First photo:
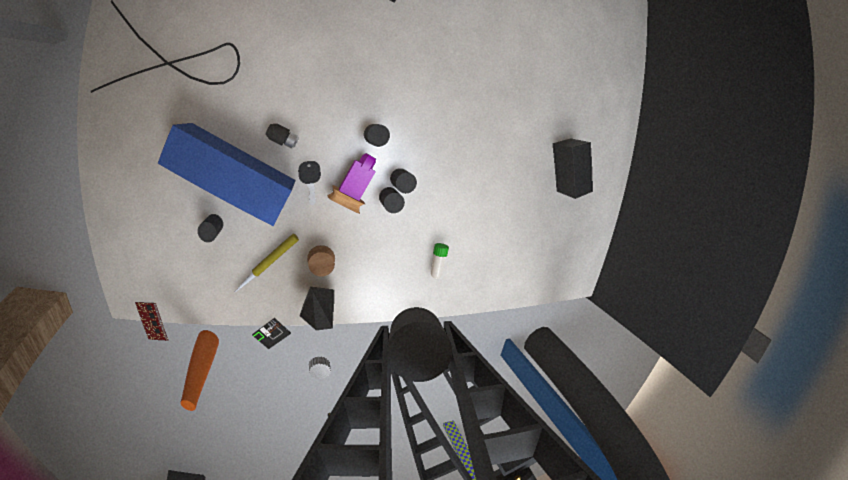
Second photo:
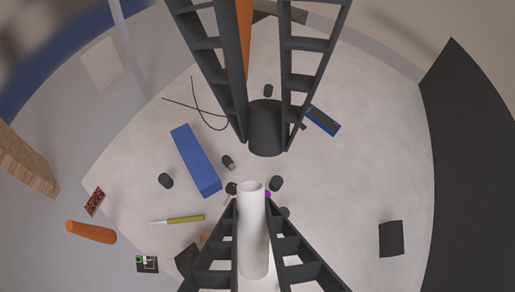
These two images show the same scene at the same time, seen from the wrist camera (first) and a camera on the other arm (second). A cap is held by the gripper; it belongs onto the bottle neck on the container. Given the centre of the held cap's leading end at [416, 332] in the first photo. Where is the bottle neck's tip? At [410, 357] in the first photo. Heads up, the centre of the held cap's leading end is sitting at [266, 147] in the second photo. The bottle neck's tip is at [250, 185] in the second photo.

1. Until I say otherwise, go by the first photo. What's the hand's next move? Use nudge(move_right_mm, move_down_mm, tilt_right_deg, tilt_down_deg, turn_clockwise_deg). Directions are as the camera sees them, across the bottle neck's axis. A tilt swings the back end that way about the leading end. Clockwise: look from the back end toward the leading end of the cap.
nudge(-5.8, 14.5, -9, -15, 0)
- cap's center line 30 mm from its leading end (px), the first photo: [419, 352]
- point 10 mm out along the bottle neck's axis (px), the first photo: [407, 359]
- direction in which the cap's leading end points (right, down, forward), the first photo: [-0.07, 0.03, 1.00]
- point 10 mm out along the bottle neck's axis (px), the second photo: [250, 171]
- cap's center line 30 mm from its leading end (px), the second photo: [268, 106]
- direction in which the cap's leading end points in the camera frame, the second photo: [-0.02, 0.86, 0.51]
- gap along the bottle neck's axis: 24 mm
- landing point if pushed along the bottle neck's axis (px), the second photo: [266, 178]
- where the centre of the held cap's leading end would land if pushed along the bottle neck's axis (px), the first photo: [420, 332]

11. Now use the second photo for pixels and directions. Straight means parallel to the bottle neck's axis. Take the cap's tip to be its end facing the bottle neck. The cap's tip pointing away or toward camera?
away

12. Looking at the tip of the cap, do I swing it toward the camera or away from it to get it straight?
Toward
